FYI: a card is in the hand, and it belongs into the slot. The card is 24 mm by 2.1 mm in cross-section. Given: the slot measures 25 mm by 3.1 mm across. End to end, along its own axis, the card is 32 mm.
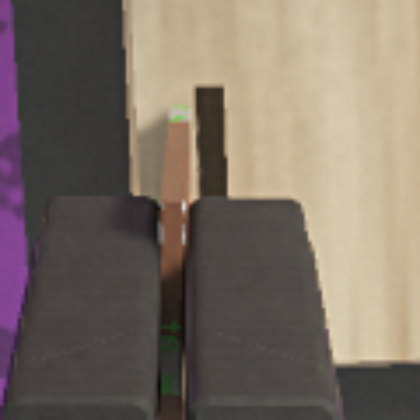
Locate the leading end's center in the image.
(179, 220)
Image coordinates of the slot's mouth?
(213, 204)
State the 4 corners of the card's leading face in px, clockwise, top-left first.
(170, 106), (191, 106), (188, 331), (168, 331)
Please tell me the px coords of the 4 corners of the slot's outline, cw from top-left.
(193, 86), (223, 85), (232, 320), (203, 321)
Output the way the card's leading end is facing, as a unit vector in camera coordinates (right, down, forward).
[0.00, -0.21, 0.98]
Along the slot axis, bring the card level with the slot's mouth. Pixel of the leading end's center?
(179, 219)
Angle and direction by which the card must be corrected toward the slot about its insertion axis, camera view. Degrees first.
3.1° counterclockwise
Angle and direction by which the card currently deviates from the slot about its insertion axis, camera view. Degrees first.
3.1° clockwise
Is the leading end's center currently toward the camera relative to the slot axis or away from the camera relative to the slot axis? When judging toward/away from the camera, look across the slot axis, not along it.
Away
